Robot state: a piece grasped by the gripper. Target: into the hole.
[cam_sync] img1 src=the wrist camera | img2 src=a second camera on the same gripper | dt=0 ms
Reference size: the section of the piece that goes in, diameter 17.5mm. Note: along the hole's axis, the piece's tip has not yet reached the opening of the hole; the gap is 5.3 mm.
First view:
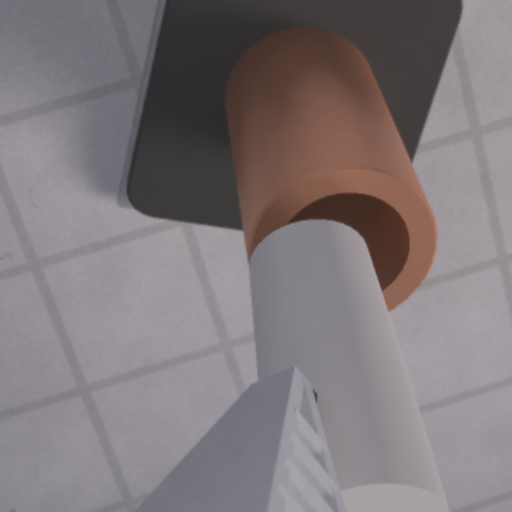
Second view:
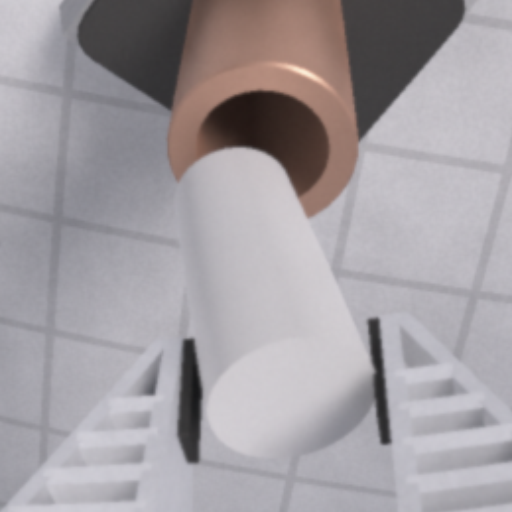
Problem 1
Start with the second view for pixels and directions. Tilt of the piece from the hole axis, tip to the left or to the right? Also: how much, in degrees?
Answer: Left, 12°
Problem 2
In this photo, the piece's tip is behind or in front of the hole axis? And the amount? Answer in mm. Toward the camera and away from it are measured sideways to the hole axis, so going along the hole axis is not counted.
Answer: Behind, 4.6 mm
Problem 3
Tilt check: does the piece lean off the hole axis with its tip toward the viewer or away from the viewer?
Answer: Toward
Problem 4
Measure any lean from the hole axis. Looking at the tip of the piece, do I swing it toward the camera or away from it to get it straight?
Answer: Away
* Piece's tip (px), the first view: [308, 262]
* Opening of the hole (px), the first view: [344, 250]
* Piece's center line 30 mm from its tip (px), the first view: [349, 462]
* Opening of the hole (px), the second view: [262, 149]
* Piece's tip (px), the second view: [232, 197]
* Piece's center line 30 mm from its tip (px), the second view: [277, 347]
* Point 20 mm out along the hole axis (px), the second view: [260, 231]
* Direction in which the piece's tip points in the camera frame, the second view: [-0.19, -0.42, 0.89]
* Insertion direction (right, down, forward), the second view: [0.02, -0.37, 0.93]
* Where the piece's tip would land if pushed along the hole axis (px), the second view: [234, 177]
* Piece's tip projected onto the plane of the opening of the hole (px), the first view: [303, 240]
